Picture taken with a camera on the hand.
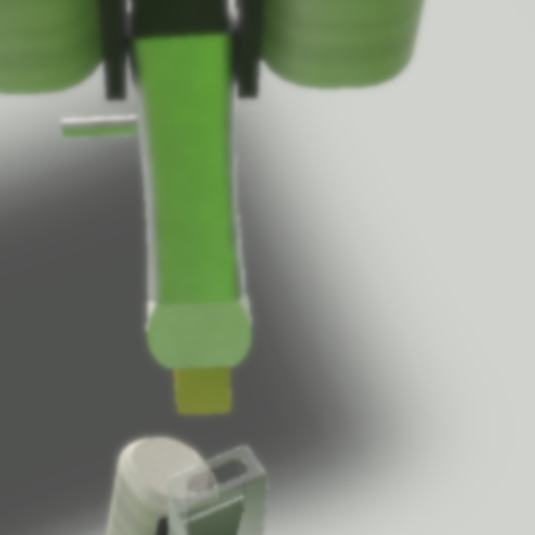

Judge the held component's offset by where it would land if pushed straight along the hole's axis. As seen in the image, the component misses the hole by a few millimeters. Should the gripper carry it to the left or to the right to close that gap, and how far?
To the right, 1.5 mm

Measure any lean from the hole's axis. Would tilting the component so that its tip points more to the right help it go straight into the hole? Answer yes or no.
no

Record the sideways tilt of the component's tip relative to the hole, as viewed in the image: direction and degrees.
Right, 2.8°

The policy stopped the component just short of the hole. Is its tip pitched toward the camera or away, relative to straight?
Its tip is pitched toward the camera.

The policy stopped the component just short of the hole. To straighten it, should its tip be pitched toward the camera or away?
Its tip should be pitched away from the camera.

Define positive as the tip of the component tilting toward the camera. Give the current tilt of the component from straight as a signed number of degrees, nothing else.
4.9

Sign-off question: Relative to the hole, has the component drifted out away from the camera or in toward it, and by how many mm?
Out away from the camera, 8.1 mm

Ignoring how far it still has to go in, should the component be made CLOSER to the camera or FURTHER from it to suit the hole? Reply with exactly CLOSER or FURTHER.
CLOSER

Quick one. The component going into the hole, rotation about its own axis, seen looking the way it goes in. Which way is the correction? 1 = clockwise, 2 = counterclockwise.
2

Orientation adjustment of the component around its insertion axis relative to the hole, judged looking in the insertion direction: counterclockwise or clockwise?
counterclockwise
